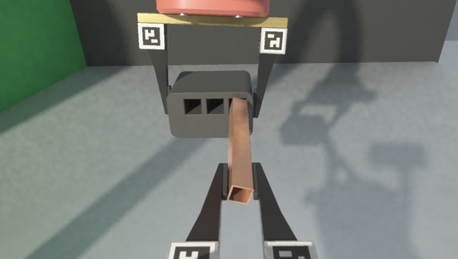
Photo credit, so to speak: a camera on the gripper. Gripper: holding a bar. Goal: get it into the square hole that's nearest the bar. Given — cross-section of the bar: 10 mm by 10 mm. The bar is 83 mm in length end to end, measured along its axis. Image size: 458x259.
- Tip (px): [238, 105]
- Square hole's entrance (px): [237, 106]
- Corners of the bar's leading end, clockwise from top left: [233, 97], [247, 100], [243, 112], [229, 109]
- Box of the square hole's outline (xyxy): [229, 98, 246, 114]
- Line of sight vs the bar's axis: 28°
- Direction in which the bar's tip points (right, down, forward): [0.02, -0.55, 0.84]
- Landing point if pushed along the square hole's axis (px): [238, 103]
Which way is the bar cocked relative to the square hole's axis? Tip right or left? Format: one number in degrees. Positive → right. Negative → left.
0
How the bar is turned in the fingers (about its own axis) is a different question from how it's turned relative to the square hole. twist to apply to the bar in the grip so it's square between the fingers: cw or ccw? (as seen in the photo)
ccw
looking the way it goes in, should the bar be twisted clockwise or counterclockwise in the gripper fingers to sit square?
counterclockwise
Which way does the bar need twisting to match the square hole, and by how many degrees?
Counterclockwise, 16°
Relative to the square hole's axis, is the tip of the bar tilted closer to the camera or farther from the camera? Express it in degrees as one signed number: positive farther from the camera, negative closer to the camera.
-4
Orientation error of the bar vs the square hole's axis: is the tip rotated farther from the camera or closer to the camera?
Closer
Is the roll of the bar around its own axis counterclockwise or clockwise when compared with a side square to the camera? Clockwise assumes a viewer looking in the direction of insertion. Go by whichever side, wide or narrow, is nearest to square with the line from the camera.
Clockwise
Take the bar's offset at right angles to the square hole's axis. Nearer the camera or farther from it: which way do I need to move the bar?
Farther from it.
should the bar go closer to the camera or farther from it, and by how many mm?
farther from the camera, 2 mm
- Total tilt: 4°
